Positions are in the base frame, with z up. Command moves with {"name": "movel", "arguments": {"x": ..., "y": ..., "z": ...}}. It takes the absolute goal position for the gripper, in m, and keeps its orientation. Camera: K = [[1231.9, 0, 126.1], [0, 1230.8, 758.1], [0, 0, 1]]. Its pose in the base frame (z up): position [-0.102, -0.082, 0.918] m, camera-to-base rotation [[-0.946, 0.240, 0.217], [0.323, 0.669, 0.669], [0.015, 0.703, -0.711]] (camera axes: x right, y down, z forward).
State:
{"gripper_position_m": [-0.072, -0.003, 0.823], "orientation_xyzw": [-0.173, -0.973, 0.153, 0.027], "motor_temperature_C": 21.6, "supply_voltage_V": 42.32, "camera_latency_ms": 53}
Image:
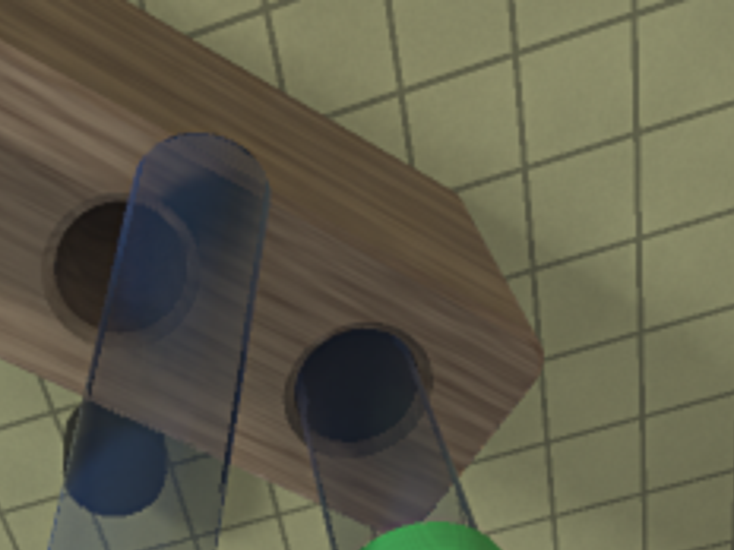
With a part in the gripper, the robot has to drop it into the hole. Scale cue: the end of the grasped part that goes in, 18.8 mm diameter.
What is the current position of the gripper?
[-0.072, -0.003, 0.823]
